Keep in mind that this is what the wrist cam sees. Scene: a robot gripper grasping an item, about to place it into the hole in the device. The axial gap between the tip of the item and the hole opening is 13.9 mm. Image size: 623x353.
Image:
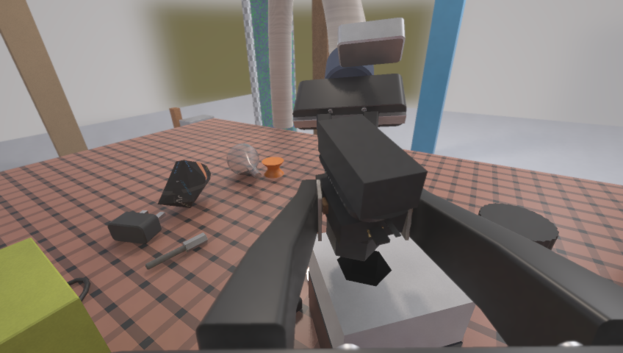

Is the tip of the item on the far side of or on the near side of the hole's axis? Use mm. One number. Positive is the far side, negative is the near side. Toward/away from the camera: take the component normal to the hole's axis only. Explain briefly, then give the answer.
Bottom at (352, 240), hole at (363, 264)
Gap along the axis ≈ 13.9 mm
Pushed straight in, it lands at (351, 259)
Its miss has a component of 3.0 px to the far side
Scale that way ≈ 1.31 px/mm
Offset = 3.0 / 1.31 = 2.3 mm
So: 2.3

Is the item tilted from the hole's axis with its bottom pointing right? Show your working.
Bottom at (352, 240)
50 mm back along its center line: (361, 160)
If it were straight, that would be at (359, 152)
The difference has a component of 3.2 px right
At about 2.32 px/mm, that's 3.2 / 2.32 = 1.4 mm
Its tail end leans asin(1.4 / 50) = 2° that way, so its bottom points left
So: no

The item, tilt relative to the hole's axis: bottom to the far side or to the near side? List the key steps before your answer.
If it were straight, the item would be seen about 51° from end-on
It's seen about 41° from end-on
Its tail end leans 51 - 41 = 10° to the near side, so its bottom points to the far side
So: far side

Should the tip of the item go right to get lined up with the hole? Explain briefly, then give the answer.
Bottom at (352, 240), hole at (363, 264)
Gap along the axis ≈ 13.9 mm
Pushed straight in, it lands at (351, 259)
Its miss has a component of 12.4 px left
Scale that way ≈ 1.85 px/mm
Offset = 12.4 / 1.85 = 6.7 mm
So: yes
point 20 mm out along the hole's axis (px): (366, 235)
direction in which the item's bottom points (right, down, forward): [0.02, 0.82, 0.58]
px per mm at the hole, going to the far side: 1.3
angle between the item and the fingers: 72°
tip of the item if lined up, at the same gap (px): (365, 244)
